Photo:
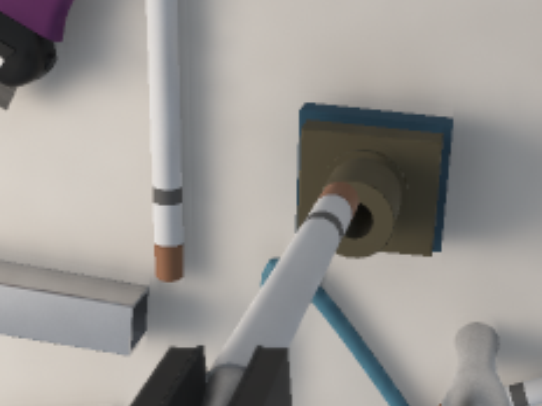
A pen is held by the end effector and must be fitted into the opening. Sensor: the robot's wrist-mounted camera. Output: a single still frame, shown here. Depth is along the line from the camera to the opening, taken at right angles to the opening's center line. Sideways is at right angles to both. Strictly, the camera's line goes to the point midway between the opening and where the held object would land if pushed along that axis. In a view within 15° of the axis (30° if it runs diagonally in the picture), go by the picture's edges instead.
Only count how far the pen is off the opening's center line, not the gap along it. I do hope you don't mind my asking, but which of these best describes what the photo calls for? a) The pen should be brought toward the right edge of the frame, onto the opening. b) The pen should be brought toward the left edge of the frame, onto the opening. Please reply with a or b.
a
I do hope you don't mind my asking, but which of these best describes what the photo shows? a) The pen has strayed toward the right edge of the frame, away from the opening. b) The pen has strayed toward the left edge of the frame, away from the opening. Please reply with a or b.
b
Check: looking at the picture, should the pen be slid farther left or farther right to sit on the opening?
Farther right
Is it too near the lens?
Yes
